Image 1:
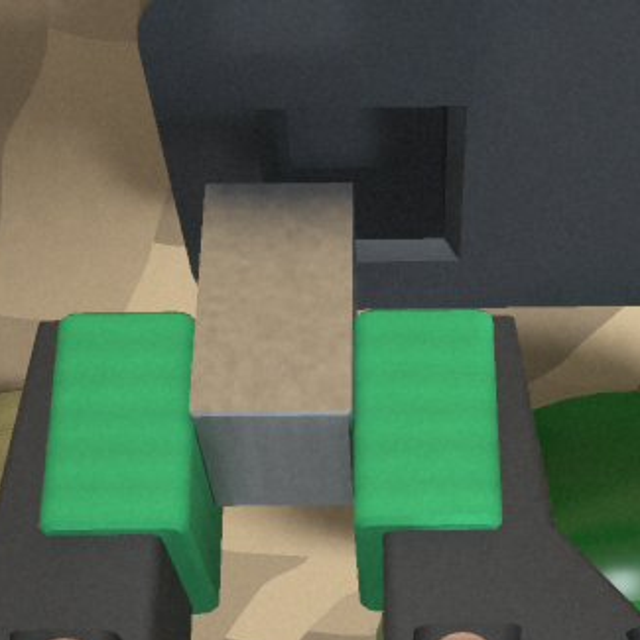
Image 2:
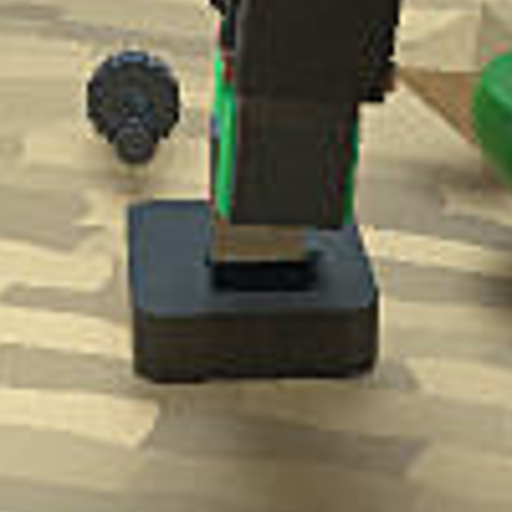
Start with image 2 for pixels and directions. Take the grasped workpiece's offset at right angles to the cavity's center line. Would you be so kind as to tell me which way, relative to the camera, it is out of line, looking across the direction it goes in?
Toward the camera
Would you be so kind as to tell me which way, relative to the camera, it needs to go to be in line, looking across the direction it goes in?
Away from the camera
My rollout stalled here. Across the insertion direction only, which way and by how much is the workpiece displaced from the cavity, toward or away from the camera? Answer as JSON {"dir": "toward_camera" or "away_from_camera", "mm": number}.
{"dir": "toward_camera", "mm": 6.3}
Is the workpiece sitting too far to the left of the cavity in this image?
Yes
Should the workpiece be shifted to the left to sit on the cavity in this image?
No
